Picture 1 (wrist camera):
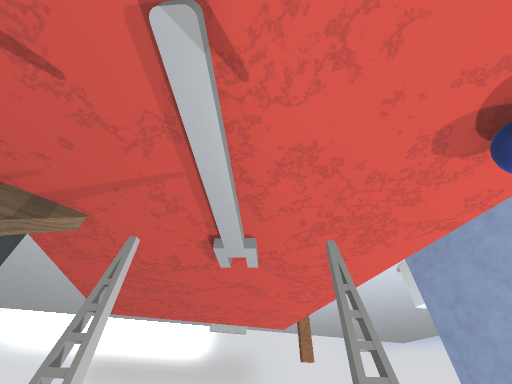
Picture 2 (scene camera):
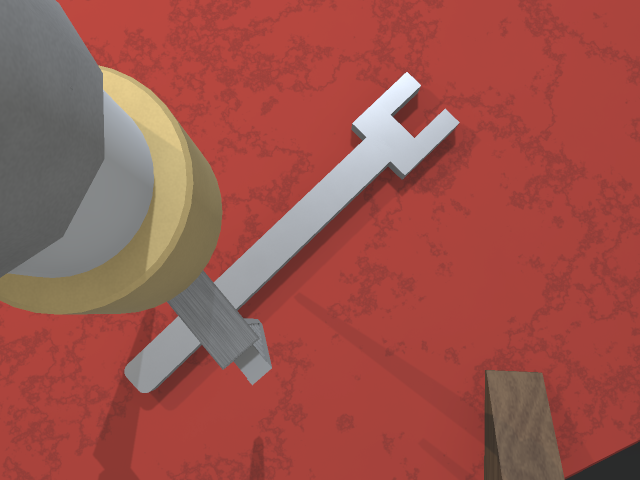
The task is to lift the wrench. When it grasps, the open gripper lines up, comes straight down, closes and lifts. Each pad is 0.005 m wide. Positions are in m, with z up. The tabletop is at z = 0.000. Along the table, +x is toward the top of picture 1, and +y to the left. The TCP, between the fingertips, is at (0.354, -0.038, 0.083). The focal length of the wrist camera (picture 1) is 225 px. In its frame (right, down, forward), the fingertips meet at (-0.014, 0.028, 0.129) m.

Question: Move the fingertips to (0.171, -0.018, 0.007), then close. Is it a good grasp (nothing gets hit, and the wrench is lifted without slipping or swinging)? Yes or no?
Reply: No
